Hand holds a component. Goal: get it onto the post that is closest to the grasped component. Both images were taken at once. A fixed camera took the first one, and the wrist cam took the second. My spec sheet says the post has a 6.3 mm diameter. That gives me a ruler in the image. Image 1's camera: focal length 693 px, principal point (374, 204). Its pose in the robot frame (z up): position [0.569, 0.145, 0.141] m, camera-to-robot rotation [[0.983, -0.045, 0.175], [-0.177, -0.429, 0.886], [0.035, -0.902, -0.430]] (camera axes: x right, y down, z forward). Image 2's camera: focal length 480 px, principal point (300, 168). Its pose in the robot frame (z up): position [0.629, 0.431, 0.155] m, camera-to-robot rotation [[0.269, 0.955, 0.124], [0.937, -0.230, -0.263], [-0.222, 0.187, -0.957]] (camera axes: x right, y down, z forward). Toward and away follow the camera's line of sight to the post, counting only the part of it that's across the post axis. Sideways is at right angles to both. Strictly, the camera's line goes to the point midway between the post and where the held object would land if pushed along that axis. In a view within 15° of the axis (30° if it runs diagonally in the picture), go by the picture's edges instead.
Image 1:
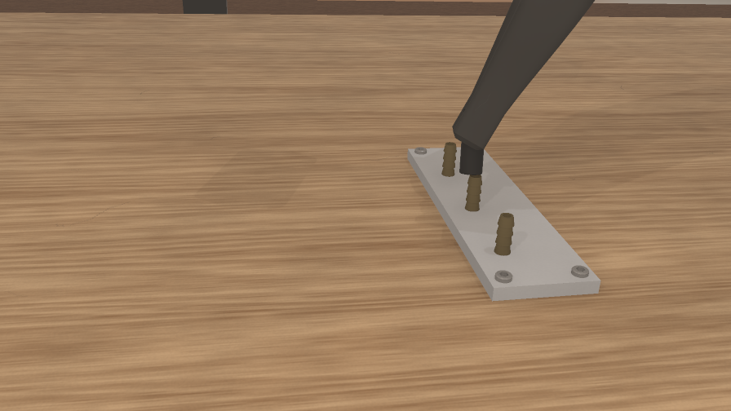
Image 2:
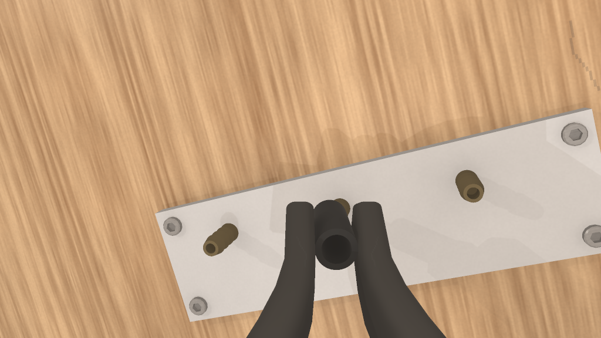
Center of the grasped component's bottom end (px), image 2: (329, 216)
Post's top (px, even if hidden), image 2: (332, 223)
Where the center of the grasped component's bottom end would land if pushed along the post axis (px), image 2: (330, 215)
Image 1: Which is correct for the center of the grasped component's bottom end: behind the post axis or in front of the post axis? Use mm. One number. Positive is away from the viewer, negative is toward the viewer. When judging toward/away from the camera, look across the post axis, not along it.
-1
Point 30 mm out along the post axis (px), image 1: (482, 106)
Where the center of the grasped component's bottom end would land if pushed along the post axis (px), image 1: (470, 175)
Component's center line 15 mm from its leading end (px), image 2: (332, 233)
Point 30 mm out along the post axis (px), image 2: (310, 263)
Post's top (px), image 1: (475, 175)
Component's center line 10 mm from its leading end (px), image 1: (472, 149)
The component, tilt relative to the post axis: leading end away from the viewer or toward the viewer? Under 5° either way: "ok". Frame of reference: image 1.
Toward
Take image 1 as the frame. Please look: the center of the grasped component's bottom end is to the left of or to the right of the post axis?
Left
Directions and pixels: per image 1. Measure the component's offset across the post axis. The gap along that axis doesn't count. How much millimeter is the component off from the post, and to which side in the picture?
2 mm to the left
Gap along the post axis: 1 mm
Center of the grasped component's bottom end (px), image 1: (470, 173)
